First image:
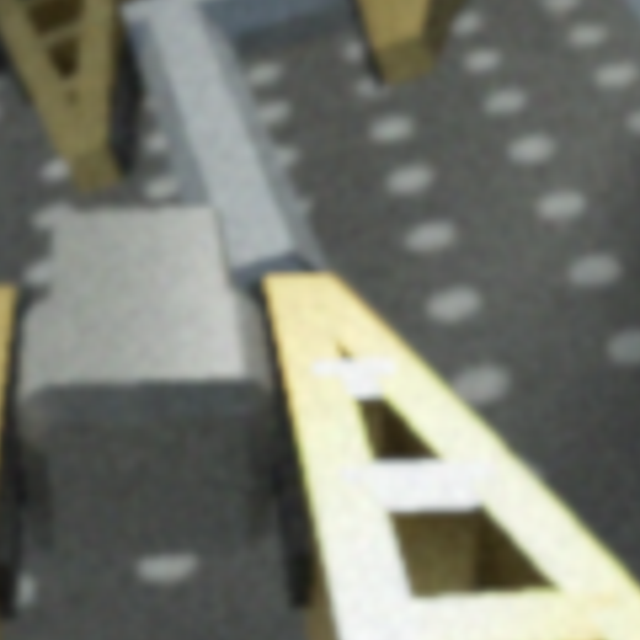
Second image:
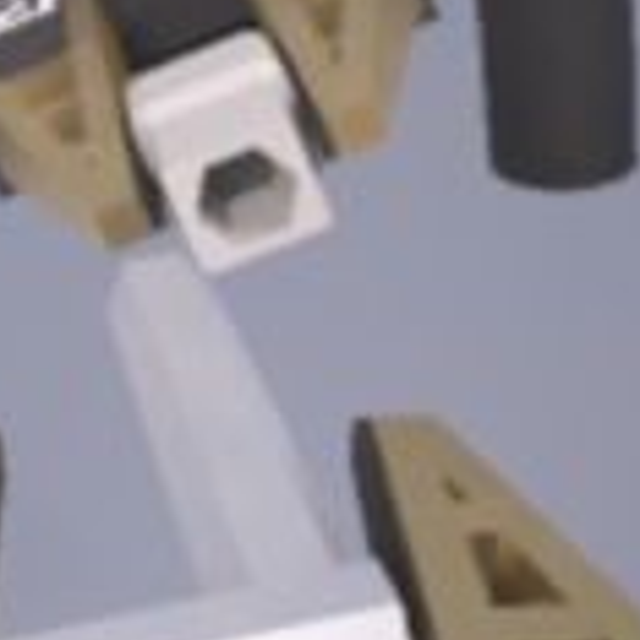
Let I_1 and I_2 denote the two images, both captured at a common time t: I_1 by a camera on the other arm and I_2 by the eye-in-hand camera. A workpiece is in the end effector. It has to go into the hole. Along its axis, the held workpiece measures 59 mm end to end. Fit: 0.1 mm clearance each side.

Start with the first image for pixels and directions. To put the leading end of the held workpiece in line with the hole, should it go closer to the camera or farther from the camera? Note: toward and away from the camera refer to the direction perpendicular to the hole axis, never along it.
Closer

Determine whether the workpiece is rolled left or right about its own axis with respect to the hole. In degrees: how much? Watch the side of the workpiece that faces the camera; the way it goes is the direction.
14 deg left
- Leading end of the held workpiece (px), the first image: (276, 304)
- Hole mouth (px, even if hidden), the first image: (139, 275)
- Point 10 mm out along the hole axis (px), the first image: (136, 210)
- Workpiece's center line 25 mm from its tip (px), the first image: (222, 156)
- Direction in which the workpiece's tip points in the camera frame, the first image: [0.10, 0.57, -0.82]
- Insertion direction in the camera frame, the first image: [0.00, 0.57, -0.82]
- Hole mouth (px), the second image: (247, 197)
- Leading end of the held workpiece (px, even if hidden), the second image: (158, 297)
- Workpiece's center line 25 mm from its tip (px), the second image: (213, 425)
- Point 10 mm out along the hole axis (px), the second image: (262, 241)
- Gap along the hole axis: 2 mm
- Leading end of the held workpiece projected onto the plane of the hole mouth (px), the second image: (156, 286)
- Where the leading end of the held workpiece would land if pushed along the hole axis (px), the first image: (279, 321)

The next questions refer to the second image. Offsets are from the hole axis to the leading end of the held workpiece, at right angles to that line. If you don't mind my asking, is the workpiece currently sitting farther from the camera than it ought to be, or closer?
farther

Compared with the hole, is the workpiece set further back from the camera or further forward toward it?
Further back

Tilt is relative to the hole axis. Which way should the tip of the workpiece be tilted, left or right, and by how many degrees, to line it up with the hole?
Right, 5 degrees

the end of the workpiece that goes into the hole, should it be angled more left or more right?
right
